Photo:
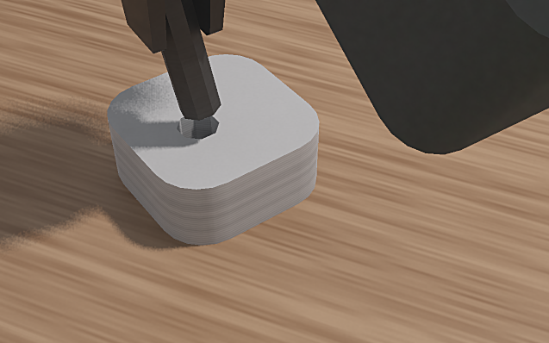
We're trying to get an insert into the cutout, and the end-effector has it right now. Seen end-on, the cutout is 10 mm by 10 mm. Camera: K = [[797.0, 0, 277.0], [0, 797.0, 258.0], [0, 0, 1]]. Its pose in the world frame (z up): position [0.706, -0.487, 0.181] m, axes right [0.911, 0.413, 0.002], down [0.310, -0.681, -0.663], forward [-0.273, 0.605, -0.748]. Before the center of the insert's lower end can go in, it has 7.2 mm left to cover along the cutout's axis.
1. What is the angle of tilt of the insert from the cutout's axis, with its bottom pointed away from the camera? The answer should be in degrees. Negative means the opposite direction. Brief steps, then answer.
If it were straight, the insert would be seen about 52° from end-on
It's seen about 56° from end-on
Its top leans 56 - 52 = 4° away from the camera, so its bottom points towards the camera
Answer: -4
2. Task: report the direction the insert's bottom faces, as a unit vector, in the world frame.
[0.18, 0.04, -0.98]
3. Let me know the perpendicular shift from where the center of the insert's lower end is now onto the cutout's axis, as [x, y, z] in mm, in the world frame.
[-2.4, 1.8, 0.0]
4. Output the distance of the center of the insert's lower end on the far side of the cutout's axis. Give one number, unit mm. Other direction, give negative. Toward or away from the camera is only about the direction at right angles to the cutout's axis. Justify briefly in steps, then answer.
Bottom at [201, 109], cutout at [198, 125]
Gap along the axis ≈ 7.2 mm
Pushed straight in, it lands at [203, 132]
Its miss has a component of 7.3 px towards the camera
Scale that way ≈ 2.57 px/mm
Offset = 7.3 / 2.57 = 2.8 mm
Answer: -2.8
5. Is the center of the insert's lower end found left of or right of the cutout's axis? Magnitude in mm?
Right, 1.1 mm
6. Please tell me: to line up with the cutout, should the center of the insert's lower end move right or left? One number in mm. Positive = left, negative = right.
1.1
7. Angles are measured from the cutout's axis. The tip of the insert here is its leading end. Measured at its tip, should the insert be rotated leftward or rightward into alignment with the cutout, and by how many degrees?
Leftward, 10°
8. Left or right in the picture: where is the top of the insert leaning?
Left
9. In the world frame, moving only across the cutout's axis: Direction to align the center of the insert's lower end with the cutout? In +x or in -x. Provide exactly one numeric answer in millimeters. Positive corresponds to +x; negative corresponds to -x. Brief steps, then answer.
Move right ≈ -1.1 mm, along [0.85, 0.52, 0.00]
Move away from the camera ≈ 2.8 mm, along [-0.52, 0.85, 0.00]
x: -1.1 × 0.85 + 2.8 × -0.52 = -2.4 mm
Answer: -2.4
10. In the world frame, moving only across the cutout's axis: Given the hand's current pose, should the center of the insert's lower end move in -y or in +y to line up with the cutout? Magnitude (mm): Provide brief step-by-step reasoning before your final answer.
Move right ≈ -1.1 mm, along [0.85, 0.52, 0.00]
Move away from the camera ≈ 2.8 mm, along [-0.52, 0.85, 0.00]
y: -1.1 × 0.52 + 2.8 × 0.85 = 1.8 mm
Answer: +y, 1.8 mm
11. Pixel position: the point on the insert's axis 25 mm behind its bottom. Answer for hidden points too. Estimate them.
[172, 15]
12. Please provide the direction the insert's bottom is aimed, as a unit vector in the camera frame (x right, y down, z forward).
[0.18, 0.68, 0.71]
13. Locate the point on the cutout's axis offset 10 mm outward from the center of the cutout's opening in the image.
[195, 92]
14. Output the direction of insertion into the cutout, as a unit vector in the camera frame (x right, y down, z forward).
[0.00, 0.66, 0.75]
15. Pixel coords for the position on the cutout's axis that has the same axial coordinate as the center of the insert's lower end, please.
[195, 102]
